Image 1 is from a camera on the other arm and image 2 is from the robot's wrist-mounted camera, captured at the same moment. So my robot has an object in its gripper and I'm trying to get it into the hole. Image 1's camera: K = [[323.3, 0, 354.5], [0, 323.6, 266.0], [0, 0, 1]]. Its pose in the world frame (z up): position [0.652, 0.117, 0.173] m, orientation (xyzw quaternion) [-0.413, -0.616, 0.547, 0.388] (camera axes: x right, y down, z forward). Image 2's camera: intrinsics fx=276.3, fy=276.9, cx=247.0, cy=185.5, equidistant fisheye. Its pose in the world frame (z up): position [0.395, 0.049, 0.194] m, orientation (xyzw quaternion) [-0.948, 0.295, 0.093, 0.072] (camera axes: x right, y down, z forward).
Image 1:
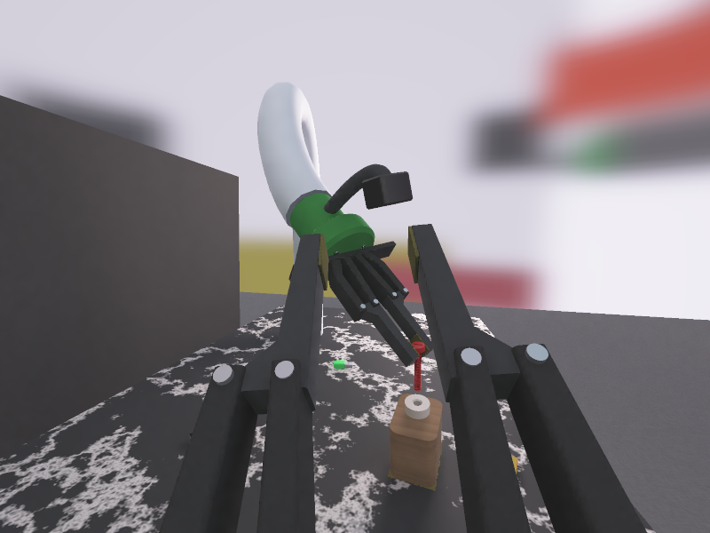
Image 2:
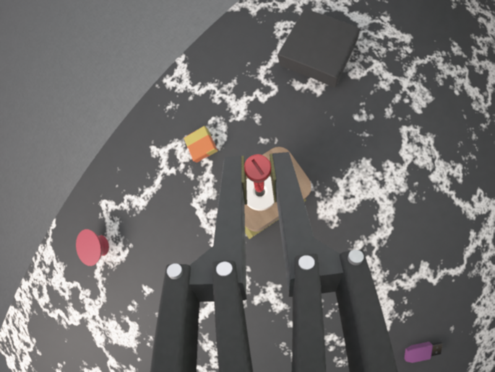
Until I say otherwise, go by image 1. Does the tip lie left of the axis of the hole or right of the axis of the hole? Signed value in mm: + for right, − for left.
0.2
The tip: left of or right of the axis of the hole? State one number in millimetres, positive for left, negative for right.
-0.2
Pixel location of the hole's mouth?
[417, 402]
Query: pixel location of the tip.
[417, 389]
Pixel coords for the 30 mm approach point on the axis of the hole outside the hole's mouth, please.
[417, 372]
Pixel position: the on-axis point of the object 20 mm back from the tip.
[417, 369]
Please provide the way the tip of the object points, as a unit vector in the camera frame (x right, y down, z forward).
[0.04, 0.96, 0.28]
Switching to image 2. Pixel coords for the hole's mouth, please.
[259, 191]
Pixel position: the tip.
[259, 186]
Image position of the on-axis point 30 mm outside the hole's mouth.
[259, 181]
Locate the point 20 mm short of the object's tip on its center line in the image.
[258, 179]
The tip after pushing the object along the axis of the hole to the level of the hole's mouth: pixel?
[259, 191]
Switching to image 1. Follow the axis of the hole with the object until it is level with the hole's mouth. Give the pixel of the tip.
[417, 402]
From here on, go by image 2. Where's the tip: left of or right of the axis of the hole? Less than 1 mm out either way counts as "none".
none
